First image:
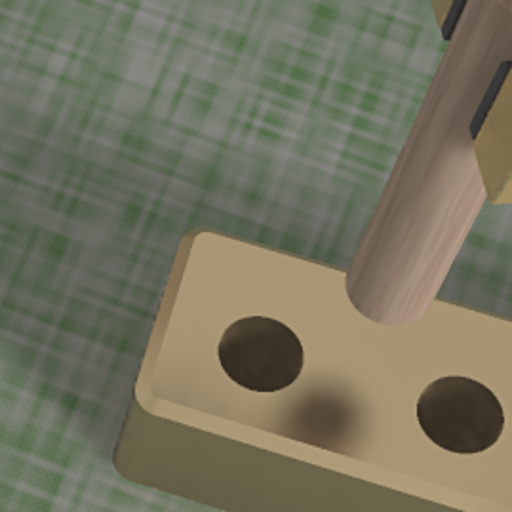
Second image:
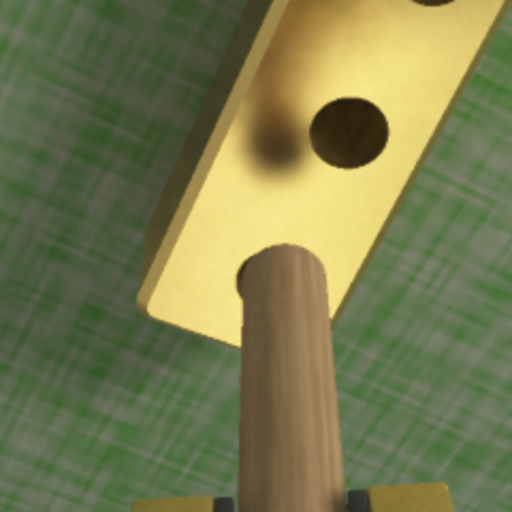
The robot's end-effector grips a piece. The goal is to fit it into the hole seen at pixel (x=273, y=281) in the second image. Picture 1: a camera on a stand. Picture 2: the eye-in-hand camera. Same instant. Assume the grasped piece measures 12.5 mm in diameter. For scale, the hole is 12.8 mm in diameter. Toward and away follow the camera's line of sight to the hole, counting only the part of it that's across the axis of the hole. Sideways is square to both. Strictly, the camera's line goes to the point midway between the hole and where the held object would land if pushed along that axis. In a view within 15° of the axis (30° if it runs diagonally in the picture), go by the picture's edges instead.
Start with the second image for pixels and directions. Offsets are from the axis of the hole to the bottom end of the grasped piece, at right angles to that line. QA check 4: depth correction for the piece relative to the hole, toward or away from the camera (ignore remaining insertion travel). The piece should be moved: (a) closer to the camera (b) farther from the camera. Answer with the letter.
b
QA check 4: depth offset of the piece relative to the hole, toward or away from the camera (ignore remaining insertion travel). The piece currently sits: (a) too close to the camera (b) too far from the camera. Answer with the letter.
a
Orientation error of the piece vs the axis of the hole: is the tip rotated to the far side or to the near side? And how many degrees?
0 degrees
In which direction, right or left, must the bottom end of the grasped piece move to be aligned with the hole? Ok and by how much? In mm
Left, 1.8 mm
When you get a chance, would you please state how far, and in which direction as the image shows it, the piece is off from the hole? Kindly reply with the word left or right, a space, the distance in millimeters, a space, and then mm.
right 1.8 mm
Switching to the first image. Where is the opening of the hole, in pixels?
(260, 353)
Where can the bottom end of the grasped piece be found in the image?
(387, 290)
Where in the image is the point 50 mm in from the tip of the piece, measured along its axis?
(478, 99)
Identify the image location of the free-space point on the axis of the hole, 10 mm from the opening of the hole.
(274, 323)
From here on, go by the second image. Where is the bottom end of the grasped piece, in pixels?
(284, 276)
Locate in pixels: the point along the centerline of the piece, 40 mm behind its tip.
(290, 450)
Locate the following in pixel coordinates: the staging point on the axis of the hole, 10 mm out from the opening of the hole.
(274, 314)
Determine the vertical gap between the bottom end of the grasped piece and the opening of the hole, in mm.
20.8 mm
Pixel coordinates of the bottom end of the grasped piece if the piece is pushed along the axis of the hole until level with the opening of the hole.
(281, 209)
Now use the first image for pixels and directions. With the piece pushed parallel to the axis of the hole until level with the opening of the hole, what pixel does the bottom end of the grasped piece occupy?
(355, 355)
